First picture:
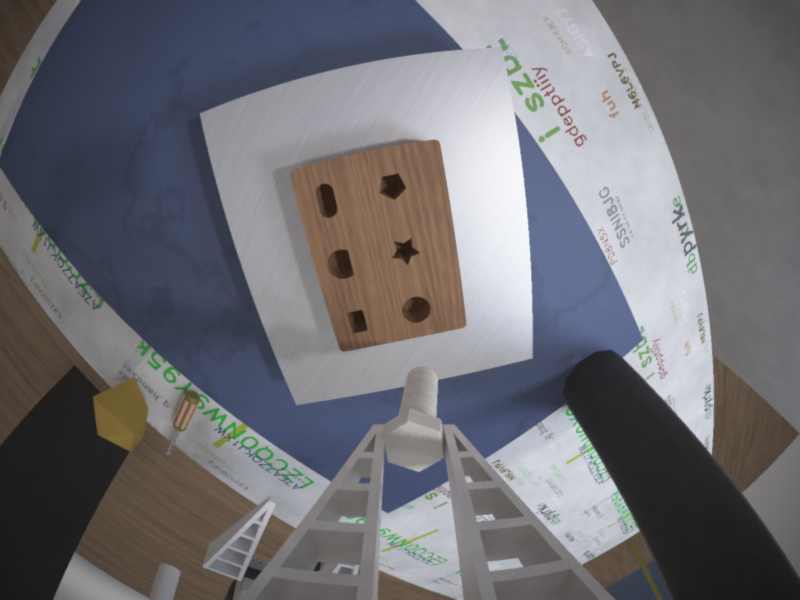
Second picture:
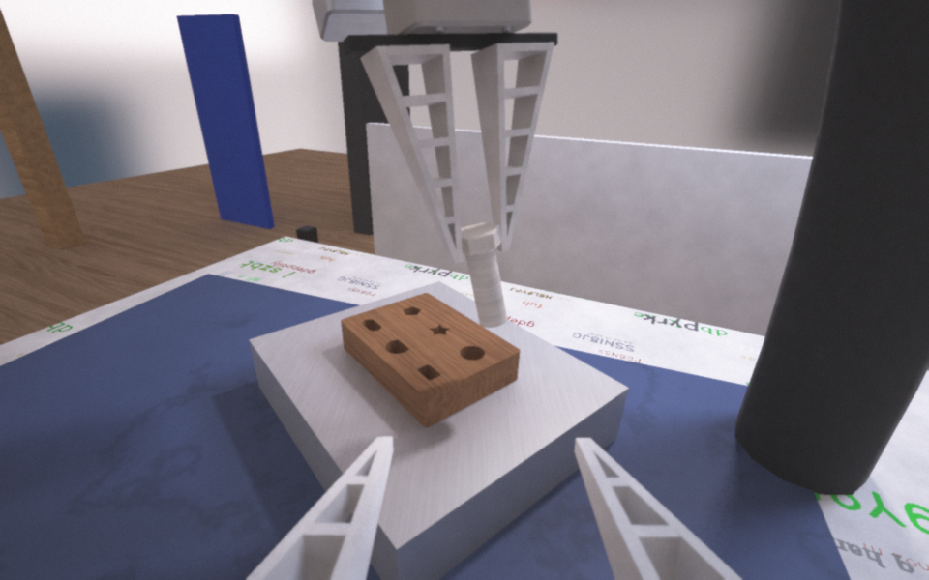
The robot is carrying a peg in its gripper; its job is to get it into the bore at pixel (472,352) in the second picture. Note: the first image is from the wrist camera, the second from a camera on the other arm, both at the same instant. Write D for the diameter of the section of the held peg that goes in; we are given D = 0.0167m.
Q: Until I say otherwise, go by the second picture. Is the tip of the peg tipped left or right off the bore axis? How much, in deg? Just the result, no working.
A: Right, 12.7°

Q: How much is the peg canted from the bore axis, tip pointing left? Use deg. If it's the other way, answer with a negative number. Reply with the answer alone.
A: -12.7

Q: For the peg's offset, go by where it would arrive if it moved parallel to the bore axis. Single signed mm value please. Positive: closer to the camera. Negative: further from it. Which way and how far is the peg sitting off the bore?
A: 20.3

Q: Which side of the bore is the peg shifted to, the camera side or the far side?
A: The camera side, 20.3 mm.

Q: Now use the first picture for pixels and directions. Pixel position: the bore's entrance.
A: [416, 309]

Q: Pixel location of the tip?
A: [422, 380]

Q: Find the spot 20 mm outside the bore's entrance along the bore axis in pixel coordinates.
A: [420, 325]

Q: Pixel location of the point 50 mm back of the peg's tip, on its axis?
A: [414, 439]

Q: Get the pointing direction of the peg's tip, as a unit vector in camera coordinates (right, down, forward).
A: [0.12, -0.30, 0.95]

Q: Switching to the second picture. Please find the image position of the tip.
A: [493, 320]

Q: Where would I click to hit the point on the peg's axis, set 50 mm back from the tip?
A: [478, 241]

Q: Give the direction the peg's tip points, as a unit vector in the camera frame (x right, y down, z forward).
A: [0.19, 0.89, 0.41]

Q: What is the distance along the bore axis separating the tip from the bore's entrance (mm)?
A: 37.3 mm

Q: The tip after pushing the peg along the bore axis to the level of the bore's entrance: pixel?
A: [490, 372]

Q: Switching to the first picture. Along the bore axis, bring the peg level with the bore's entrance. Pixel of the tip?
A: [414, 344]

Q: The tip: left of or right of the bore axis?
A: Left

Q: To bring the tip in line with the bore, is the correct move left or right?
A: Right
